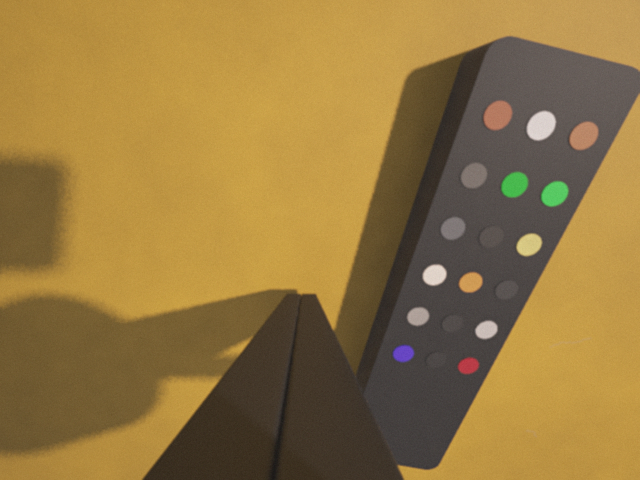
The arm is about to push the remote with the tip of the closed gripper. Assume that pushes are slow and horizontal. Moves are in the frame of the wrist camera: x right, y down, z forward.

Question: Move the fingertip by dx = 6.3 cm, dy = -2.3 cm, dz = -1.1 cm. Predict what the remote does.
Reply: It slides, and turns clockwise by about 20° (seen from above).
